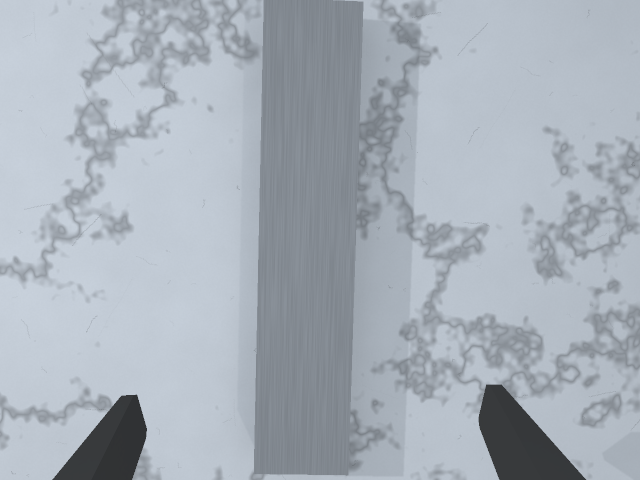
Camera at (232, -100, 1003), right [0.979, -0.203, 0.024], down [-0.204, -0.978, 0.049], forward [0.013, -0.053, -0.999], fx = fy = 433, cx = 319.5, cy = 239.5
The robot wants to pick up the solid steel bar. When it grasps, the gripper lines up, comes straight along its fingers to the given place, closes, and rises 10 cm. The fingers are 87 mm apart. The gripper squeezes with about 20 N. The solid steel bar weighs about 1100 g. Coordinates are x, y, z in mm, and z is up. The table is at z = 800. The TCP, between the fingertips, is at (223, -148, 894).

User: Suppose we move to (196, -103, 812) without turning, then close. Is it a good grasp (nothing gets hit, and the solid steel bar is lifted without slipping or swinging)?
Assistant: No.

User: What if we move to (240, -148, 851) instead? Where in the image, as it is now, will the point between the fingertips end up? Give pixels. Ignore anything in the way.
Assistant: (360, 344)

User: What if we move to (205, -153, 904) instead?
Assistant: (244, 462)

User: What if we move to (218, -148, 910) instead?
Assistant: (292, 443)

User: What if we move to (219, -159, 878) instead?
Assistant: (308, 421)

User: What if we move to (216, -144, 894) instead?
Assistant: (283, 397)

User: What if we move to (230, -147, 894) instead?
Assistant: (340, 397)

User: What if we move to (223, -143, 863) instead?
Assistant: (309, 352)

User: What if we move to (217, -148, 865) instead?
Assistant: (293, 372)
